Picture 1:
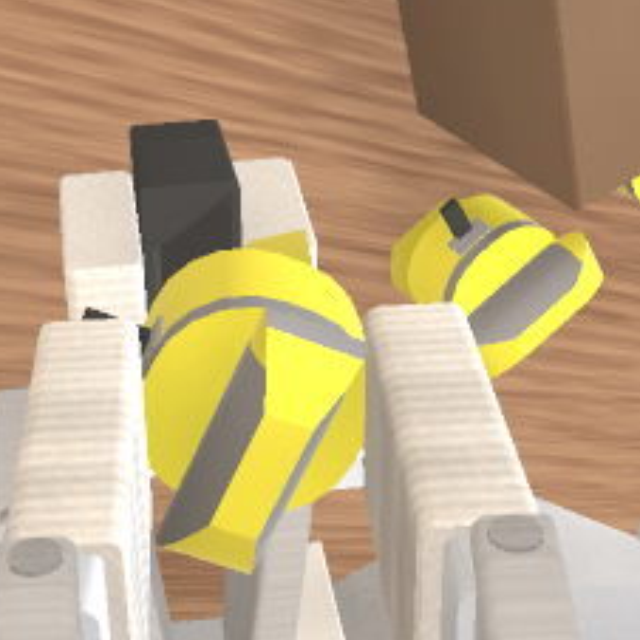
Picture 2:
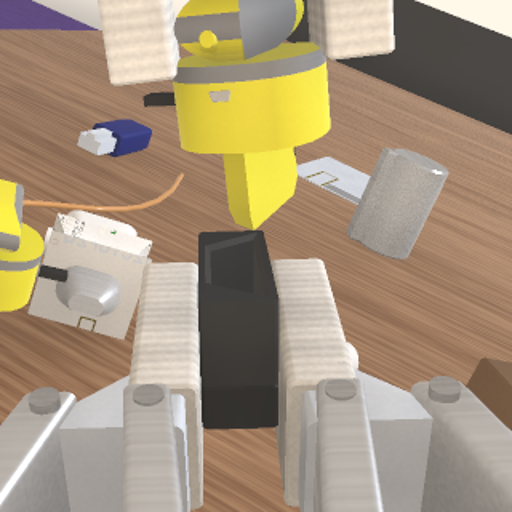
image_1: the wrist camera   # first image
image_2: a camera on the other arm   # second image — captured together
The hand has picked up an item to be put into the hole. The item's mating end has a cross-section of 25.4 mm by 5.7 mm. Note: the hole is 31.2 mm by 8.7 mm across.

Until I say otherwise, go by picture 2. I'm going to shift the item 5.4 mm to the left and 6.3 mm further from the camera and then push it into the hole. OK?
Not yet. That move goes the wrong way. Tilt the item's rear end 5° to the right, pivoting on its tip. Twist it 25° anticlockwise, as seen from its rear end. Move the item 5.4 mm to the left and 6.3 mm nearer to the camera. Then push it straight in.

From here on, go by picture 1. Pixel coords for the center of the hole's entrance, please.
(196, 311)

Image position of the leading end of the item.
(243, 294)

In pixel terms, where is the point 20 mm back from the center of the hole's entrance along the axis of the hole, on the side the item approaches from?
(212, 386)

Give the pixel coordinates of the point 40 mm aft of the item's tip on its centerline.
(259, 472)

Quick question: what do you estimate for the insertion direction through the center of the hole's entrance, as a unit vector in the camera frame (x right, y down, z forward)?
[-0.11, -0.46, 0.88]

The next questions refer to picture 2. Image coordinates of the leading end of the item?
(262, 211)

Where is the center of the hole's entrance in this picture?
(234, 262)

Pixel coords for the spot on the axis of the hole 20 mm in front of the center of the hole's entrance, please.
(232, 154)

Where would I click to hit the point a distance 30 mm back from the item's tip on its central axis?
(246, 47)

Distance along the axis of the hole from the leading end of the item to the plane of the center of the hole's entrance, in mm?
7.8 mm

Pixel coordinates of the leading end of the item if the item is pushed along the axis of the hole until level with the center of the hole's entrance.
(263, 250)

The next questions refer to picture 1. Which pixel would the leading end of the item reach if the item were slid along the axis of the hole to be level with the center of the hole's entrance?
(236, 268)

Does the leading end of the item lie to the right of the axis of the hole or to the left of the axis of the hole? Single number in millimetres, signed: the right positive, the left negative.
6.7

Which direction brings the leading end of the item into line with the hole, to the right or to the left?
left
